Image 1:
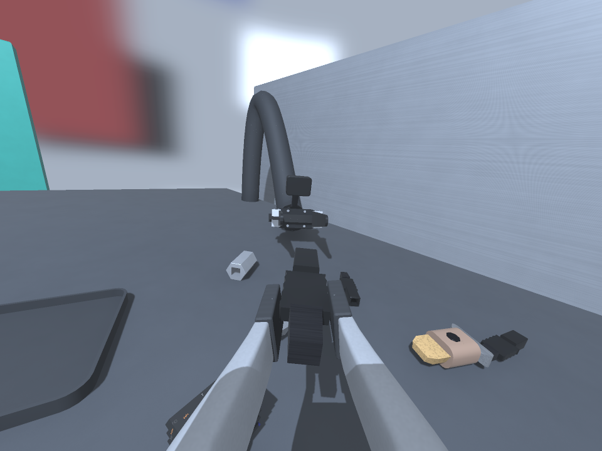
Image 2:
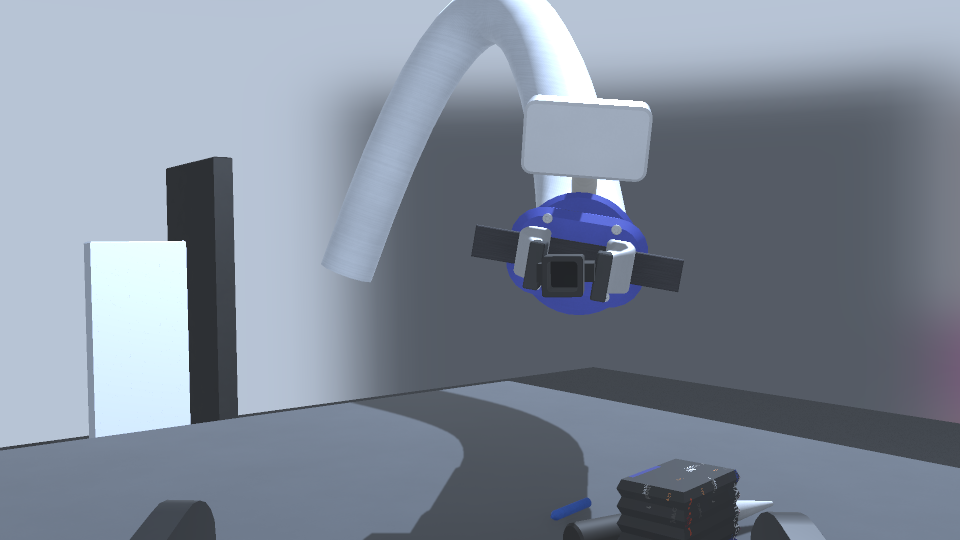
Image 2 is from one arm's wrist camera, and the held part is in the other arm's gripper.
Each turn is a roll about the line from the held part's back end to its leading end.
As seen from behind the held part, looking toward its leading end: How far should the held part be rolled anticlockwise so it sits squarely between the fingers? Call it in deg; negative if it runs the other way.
10
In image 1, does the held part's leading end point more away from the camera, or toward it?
Away
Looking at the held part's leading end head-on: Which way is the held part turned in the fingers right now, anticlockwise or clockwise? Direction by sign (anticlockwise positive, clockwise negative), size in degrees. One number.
10
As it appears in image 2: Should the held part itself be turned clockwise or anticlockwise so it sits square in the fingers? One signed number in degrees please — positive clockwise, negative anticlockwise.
10
